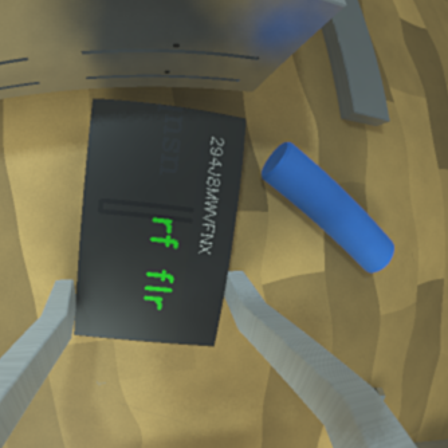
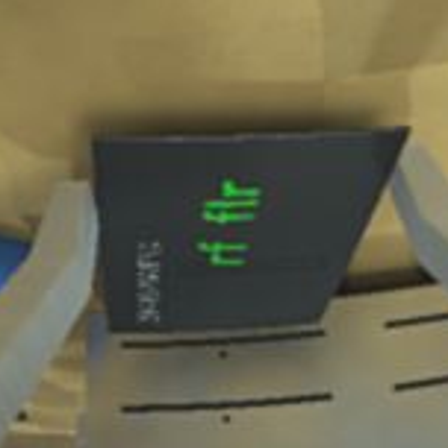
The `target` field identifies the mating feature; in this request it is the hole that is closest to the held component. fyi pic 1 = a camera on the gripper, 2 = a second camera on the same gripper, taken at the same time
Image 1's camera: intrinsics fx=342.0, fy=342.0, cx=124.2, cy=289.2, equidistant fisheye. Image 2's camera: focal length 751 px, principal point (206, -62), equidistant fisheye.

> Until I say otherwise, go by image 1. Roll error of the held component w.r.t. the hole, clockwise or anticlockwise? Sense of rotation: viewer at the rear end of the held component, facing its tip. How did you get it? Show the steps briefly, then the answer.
Across its tip, its midline runs from (96, 98) to (242, 117)
Matched to the hole, that would run from (96, 97) to (241, 118)
So it's rolled about 2° anticlockwise
Answer: anticlockwise

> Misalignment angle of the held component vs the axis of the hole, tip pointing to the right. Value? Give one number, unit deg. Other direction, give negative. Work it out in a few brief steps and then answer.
Tip at (171, 105)
50 mm back along its center line: (156, 246)
If it were straight, that would be at (180, 248)
The difference has a component of 23.4 px to the left
At about 2.92 px/mm, that's 23.4 / 2.92 = 8.0 mm
Its rear end leans asin(8.0 / 50) = 9° that way, so its tip points to the right
Answer: 9

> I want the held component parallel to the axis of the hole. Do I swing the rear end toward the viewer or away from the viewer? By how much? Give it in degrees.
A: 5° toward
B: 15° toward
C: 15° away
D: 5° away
A
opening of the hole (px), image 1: (165, 76)
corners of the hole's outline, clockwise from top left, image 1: (86, 76), (240, 79), (238, 81), (86, 79)
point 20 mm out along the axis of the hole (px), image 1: (169, 127)
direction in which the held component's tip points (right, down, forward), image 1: [0.10, -0.96, -0.27]
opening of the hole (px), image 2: (222, 341)
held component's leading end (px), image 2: (215, 330)
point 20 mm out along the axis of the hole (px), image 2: (218, 322)
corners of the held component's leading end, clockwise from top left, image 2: (114, 331), (313, 321), (313, 324), (114, 334)
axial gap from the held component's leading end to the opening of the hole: 11.7 mm
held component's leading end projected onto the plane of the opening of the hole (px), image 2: (217, 340)
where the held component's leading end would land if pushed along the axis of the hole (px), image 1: (168, 76)
